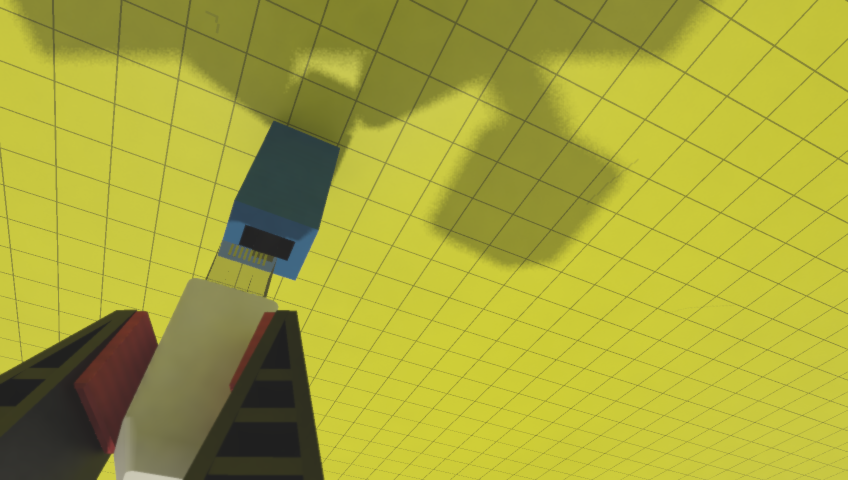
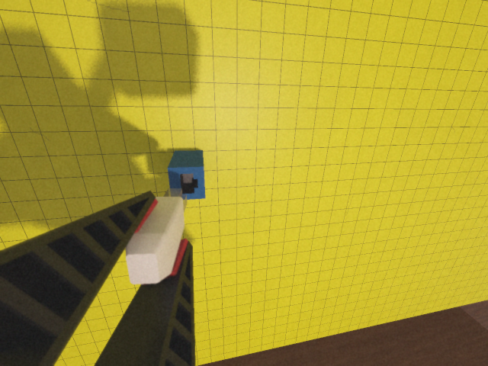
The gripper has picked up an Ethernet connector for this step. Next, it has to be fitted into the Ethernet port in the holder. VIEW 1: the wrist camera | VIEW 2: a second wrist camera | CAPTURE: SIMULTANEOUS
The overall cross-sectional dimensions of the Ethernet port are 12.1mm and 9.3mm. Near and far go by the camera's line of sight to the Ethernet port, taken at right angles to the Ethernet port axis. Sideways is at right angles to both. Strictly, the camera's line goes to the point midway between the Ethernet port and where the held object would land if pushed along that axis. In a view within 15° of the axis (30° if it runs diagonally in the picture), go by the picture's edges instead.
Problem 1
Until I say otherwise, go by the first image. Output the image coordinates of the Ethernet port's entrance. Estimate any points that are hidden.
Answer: (267, 243)
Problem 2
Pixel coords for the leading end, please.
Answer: (246, 259)
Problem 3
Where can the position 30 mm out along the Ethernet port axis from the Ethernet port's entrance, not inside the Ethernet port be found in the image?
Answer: (228, 346)
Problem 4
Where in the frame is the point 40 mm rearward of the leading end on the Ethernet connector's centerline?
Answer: (186, 429)
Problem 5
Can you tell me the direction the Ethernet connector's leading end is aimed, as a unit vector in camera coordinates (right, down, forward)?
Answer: [-0.06, -0.61, 0.79]
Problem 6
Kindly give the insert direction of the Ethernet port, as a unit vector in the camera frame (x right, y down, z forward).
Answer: [0.01, -0.66, 0.75]
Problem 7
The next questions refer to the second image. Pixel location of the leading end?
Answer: (175, 198)
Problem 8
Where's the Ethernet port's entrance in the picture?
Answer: (187, 183)
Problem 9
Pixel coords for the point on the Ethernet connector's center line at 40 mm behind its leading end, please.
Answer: (152, 249)
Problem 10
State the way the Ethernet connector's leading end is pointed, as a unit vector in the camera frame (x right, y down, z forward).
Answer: [-0.12, -0.35, 0.93]
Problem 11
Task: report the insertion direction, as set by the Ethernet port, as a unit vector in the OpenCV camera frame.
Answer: [-0.21, -0.38, 0.90]
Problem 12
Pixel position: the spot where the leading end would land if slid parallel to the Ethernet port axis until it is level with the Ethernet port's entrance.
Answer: (178, 189)
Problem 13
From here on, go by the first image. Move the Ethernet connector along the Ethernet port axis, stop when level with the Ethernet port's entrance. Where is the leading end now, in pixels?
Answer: (260, 224)
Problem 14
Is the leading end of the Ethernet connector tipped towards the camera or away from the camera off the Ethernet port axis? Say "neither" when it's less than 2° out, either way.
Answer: away
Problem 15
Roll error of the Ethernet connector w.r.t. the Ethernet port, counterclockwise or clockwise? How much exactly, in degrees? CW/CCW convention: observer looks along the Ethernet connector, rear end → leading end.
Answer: clockwise, 1.3°
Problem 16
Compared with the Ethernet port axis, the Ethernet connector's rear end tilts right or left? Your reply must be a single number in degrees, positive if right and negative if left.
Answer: +1.9
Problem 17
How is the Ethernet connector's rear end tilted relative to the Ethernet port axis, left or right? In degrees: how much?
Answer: right, 1.9°
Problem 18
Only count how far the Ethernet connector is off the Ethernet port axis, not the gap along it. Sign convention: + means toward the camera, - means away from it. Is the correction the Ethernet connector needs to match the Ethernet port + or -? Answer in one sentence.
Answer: The correction is -.
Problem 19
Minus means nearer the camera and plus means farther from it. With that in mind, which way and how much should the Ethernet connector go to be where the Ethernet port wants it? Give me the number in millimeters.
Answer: +5.2 mm
